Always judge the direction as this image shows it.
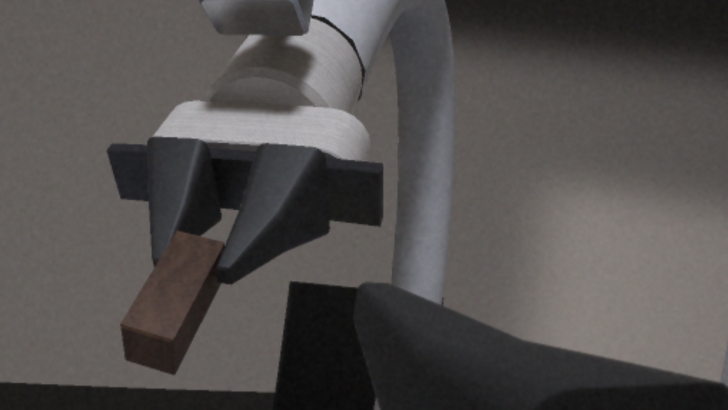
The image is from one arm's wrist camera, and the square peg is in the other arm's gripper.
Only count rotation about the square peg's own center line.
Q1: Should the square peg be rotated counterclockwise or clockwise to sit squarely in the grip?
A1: Counterclockwise
